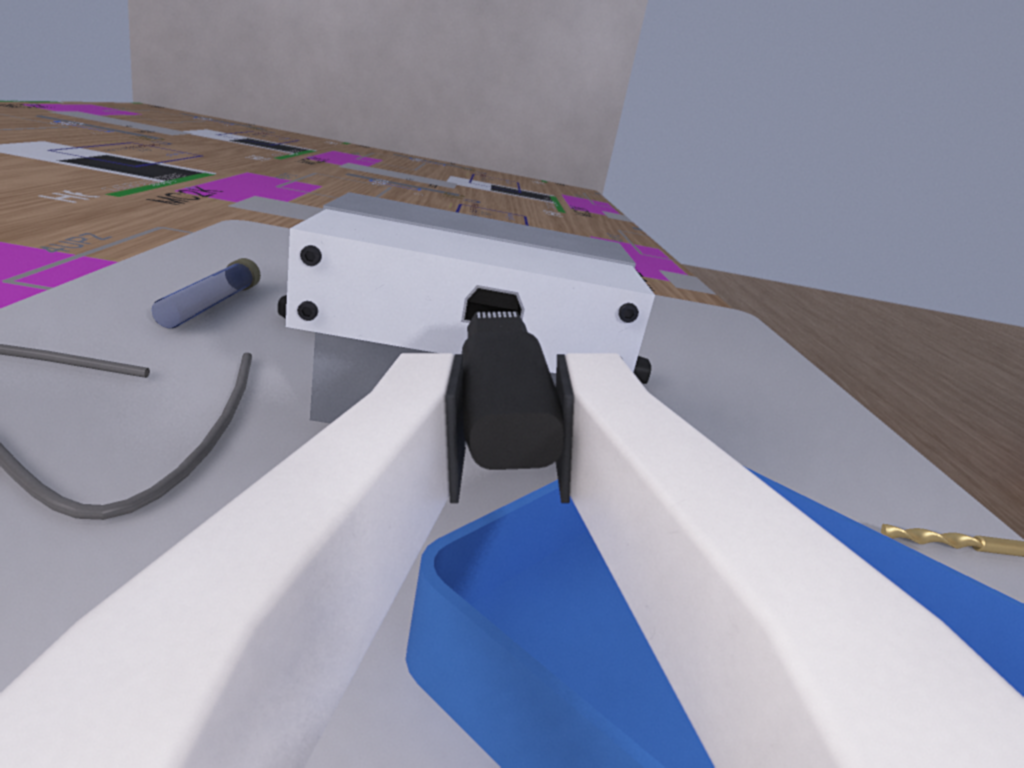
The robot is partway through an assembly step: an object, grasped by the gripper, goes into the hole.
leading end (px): [496, 329]
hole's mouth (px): [494, 308]
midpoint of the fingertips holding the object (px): [509, 402]
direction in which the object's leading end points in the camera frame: [-0.08, -0.41, 0.91]
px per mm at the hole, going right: 4.0

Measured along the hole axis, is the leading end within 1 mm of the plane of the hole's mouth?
no
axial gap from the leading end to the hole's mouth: 1.81 cm
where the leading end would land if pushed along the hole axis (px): [497, 306]
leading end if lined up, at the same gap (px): [492, 330]

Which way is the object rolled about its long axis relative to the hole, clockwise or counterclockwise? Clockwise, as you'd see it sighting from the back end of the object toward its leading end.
counterclockwise

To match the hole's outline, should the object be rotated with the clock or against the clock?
with

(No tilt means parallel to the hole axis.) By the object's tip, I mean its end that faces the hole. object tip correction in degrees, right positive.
5

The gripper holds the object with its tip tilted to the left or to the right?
The tip is tilted to the left.

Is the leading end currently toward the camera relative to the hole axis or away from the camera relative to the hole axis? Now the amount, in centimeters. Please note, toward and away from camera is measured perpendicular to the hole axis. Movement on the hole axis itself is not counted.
toward, 0.05 cm

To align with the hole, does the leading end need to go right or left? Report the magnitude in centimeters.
left, 0.09 cm
